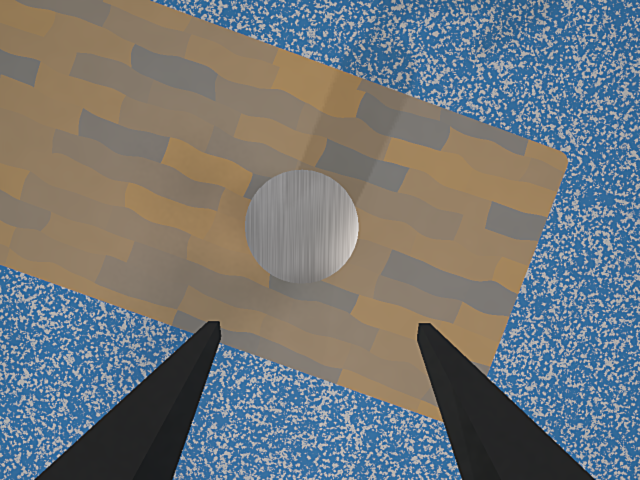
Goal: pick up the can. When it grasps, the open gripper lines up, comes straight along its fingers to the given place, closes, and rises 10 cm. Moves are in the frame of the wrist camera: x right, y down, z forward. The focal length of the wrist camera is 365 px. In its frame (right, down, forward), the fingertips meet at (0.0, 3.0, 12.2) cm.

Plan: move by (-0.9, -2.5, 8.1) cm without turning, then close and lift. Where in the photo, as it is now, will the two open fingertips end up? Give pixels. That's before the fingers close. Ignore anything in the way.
(243, 249) and (362, 250)

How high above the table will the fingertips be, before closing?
10.1 cm

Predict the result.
It's held firmly, and lifts cleanly.

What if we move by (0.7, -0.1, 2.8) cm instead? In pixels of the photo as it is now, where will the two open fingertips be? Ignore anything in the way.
(255, 310) and (415, 311)

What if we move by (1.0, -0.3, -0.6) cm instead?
(247, 322) and (454, 324)

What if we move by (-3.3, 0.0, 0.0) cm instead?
(121, 328) and (318, 330)

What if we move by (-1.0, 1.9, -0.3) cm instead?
(189, 390) and (391, 392)

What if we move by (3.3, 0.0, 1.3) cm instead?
(318, 319) and (496, 321)

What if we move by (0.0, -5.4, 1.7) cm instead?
(232, 177) and (405, 178)
